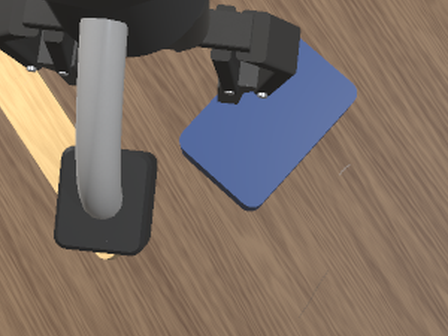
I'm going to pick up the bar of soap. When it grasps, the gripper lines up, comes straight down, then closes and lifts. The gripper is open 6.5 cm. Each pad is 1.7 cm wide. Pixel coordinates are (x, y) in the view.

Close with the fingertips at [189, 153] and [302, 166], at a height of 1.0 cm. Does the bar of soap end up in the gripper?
No
